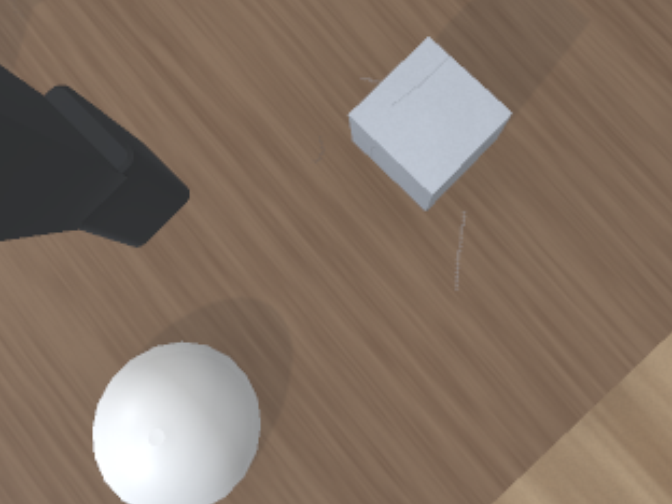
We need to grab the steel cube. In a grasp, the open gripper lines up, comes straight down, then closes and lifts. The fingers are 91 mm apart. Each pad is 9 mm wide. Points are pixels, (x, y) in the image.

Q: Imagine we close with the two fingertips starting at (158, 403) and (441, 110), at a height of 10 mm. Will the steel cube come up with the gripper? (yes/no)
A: no
